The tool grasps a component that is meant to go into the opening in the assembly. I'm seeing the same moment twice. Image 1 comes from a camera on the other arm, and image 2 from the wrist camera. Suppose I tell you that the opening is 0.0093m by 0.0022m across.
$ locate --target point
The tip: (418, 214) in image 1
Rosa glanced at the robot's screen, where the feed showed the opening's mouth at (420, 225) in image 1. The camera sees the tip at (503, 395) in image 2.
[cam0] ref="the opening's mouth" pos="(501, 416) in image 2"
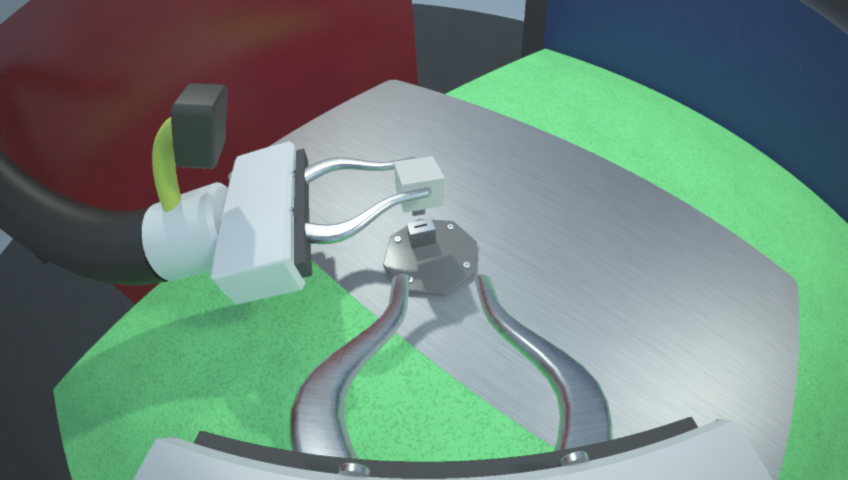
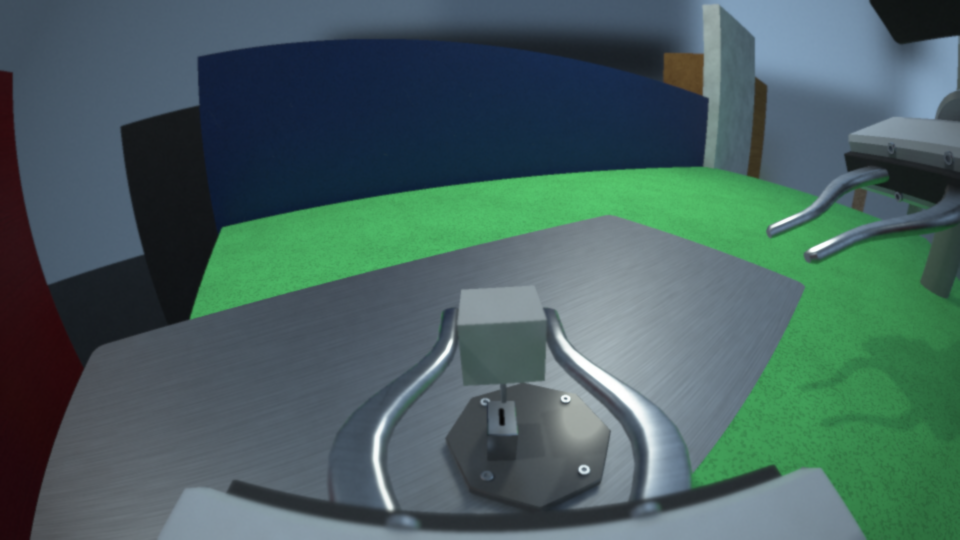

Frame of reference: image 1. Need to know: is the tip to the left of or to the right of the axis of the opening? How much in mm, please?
0.6 mm left
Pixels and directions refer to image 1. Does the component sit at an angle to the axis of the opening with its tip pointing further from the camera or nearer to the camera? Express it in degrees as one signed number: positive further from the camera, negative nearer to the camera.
-4
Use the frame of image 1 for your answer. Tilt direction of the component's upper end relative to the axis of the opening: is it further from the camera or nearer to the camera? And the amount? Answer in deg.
4 degrees further
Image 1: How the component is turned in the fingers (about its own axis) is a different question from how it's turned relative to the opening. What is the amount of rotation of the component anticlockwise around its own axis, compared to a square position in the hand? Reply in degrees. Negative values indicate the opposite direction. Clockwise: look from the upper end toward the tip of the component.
0
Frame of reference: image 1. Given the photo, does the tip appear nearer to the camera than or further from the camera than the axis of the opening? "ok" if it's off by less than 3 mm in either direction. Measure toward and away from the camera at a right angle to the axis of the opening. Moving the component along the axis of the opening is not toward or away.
ok
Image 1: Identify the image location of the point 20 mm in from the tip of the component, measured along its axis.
(418, 190)
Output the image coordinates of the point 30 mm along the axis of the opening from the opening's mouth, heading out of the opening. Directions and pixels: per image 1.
(417, 193)
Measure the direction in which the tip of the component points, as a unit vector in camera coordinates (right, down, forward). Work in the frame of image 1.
[0.00, 0.69, 0.72]
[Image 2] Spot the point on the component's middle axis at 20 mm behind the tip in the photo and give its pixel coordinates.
(501, 348)
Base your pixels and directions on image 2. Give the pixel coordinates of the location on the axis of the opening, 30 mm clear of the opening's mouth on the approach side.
(504, 353)
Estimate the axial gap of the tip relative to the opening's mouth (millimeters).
11.8
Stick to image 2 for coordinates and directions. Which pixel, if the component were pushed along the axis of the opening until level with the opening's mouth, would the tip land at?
(502, 418)
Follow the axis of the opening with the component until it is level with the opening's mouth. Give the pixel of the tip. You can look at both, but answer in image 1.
(419, 226)
